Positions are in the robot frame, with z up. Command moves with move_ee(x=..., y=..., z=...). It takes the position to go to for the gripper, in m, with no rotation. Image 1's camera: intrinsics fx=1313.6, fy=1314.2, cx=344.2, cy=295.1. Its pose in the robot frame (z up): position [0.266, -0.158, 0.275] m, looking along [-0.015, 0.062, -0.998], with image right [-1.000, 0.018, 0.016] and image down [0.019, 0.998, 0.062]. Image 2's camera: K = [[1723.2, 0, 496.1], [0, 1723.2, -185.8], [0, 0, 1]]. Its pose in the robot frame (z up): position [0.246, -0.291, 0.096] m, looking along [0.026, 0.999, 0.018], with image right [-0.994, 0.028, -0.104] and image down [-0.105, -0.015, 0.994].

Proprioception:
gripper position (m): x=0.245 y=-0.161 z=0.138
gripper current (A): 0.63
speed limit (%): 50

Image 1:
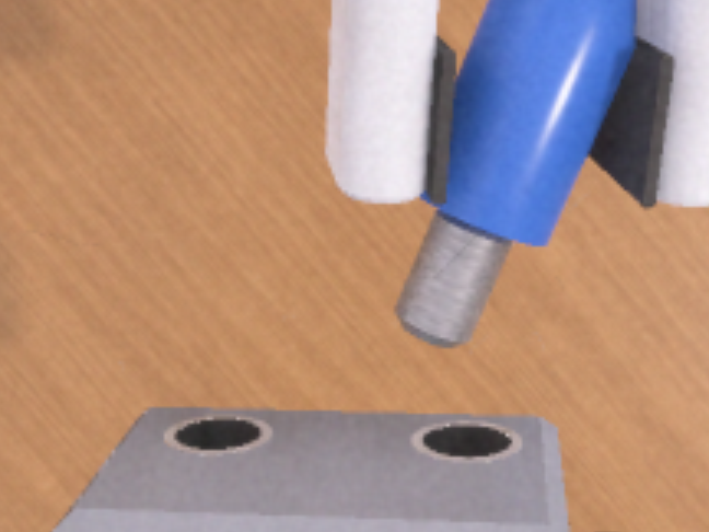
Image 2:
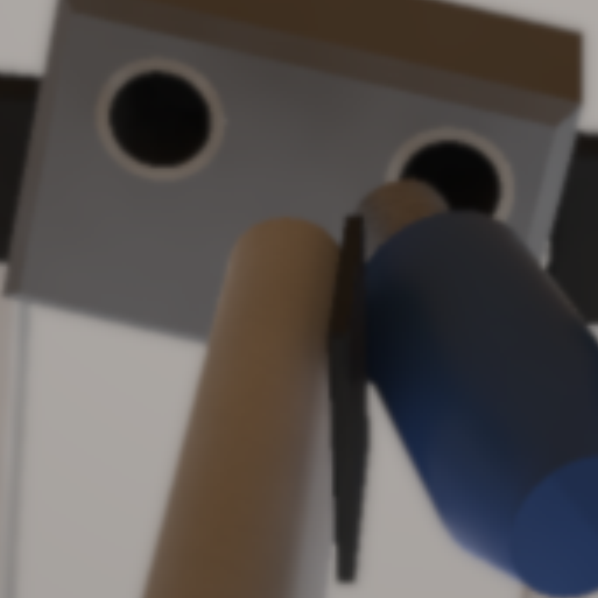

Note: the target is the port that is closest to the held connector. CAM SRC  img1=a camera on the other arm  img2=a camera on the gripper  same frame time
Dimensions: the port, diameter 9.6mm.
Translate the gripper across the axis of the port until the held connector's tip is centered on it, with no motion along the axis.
move_ee(x=0.241, y=-0.161, z=0.140)
